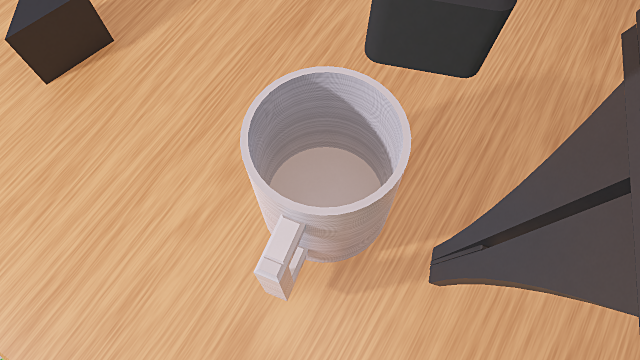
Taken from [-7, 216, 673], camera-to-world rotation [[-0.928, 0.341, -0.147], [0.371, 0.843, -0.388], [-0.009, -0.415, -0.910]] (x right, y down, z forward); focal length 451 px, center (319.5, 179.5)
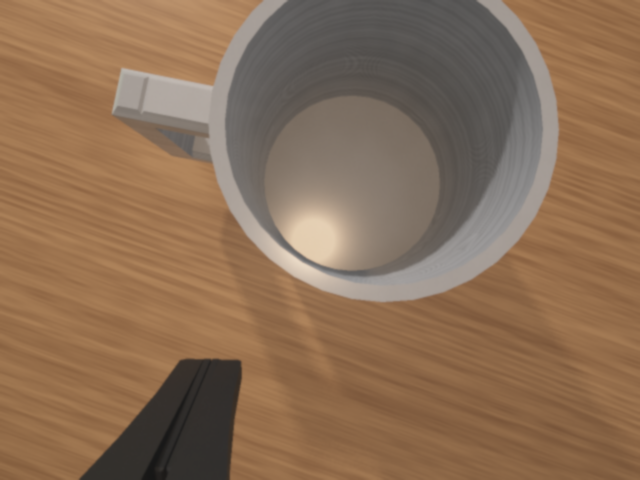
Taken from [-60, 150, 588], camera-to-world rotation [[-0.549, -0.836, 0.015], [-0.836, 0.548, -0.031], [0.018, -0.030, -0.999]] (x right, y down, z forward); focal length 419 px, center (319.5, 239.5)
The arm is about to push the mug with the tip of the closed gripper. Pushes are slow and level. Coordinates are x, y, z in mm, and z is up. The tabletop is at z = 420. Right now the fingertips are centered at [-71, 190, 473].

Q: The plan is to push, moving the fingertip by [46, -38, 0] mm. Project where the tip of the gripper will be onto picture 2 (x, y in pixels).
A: [237, 151]

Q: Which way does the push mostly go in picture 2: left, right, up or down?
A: up

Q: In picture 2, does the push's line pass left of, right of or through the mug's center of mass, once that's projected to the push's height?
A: Left of it

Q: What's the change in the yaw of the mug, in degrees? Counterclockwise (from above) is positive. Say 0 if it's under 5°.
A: -21

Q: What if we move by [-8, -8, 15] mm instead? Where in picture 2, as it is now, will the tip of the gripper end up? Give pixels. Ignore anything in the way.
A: [245, 391]

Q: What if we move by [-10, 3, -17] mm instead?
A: [236, 382]

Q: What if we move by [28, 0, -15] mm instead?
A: [174, 276]

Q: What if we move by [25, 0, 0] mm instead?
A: [163, 289]
